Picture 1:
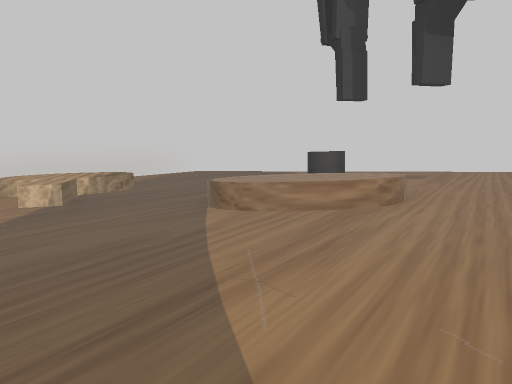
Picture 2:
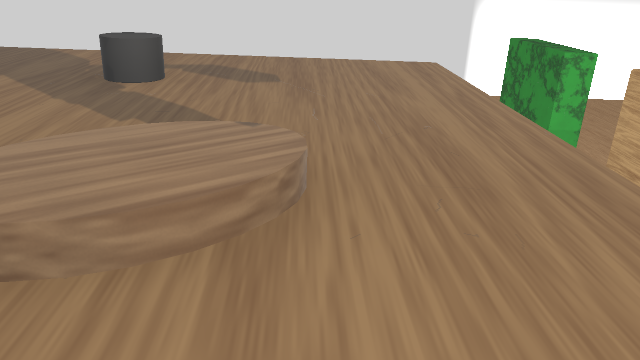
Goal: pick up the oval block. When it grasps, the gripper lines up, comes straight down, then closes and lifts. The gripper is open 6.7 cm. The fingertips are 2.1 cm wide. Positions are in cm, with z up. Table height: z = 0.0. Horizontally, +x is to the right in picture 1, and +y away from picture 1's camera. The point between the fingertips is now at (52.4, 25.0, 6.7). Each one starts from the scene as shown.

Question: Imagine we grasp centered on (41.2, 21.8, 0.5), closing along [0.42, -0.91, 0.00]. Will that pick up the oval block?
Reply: No

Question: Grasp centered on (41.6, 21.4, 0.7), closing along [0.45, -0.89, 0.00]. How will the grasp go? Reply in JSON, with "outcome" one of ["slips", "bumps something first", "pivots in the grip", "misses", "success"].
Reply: {"outcome": "slips"}
